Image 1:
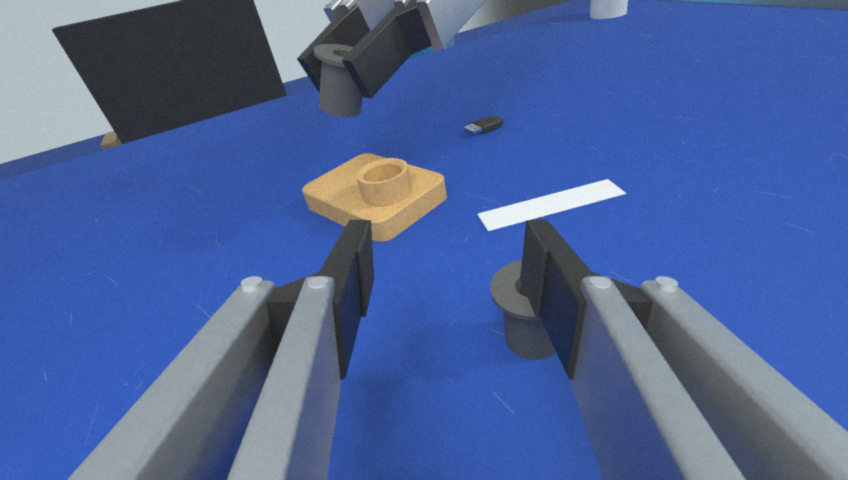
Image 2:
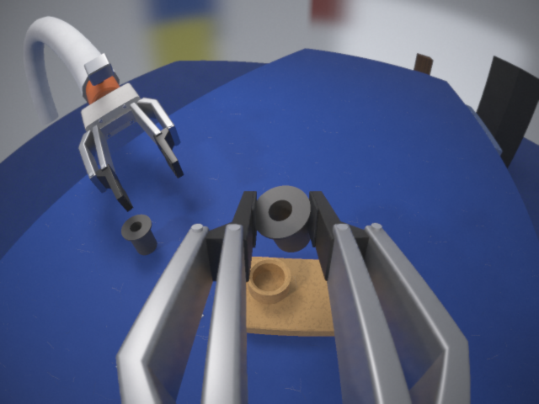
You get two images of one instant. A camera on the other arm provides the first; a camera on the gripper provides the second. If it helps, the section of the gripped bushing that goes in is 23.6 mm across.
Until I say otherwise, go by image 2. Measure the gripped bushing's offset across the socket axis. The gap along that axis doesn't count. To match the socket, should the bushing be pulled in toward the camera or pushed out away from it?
Pulled in

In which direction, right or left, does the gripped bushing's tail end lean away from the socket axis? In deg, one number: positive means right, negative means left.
-16

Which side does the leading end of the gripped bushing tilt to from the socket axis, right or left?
Right

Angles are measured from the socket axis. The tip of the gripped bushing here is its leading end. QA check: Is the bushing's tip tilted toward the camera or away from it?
The tip is tilted 13° away from the camera.

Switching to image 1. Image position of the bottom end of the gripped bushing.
(340,108)

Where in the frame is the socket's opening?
(381,170)

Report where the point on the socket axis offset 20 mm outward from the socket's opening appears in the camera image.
(374,139)

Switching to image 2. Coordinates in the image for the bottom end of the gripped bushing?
(292,234)

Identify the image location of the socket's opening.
(268,275)

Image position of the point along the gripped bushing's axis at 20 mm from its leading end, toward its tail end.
(284,219)

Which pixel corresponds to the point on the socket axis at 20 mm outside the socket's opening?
(268,260)

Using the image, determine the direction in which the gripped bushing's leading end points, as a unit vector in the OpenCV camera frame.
[0.29, 0.53, 0.79]

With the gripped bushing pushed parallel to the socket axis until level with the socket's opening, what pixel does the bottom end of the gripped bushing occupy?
(288,268)

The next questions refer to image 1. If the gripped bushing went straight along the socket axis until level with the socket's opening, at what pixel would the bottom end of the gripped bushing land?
(358,170)

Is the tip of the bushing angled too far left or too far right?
Too far left

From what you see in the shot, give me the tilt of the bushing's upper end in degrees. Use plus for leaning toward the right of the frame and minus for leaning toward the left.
20°

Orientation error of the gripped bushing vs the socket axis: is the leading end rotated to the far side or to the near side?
Far side

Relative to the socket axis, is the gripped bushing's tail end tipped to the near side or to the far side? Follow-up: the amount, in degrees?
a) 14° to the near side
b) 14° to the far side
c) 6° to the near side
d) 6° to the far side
c
